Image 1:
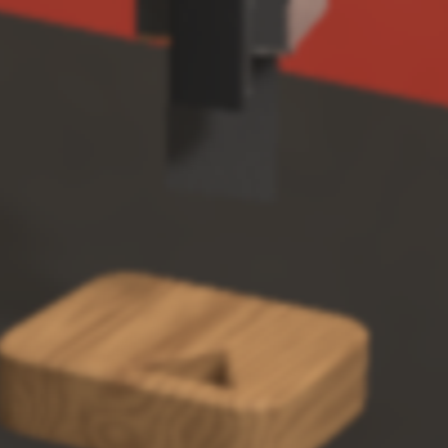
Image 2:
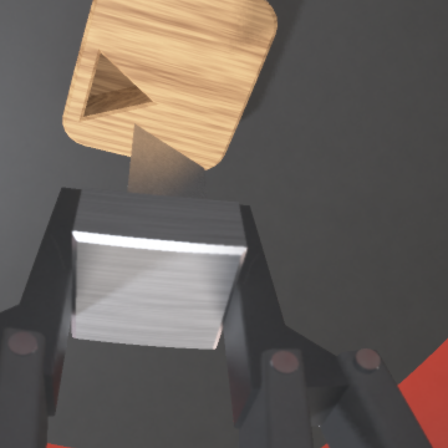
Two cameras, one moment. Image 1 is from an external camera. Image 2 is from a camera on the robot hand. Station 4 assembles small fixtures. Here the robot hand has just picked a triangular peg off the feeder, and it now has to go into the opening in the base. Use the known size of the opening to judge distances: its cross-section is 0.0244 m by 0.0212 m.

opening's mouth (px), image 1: (195, 365)
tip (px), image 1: (228, 184)
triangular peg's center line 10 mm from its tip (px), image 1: (230, 139)
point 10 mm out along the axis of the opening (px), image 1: (196, 321)
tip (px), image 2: (155, 163)
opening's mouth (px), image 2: (112, 92)
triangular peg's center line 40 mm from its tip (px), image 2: (152, 268)
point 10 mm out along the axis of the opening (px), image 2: (110, 106)
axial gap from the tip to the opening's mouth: 36.0 mm
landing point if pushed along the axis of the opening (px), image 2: (151, 101)
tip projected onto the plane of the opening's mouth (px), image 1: (221, 345)
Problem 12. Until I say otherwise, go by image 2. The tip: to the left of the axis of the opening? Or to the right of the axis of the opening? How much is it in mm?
right, 13.2 mm
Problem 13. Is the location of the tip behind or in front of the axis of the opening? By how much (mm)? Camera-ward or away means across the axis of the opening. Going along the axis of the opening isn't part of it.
behind, 3.0 mm
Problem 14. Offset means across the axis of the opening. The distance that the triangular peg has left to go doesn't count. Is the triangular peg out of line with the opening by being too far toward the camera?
No
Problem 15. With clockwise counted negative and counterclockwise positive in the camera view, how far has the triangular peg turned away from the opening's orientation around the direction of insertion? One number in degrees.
+10°
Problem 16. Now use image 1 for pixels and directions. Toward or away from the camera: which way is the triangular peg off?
Away from the camera
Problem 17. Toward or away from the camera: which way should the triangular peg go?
Toward the camera
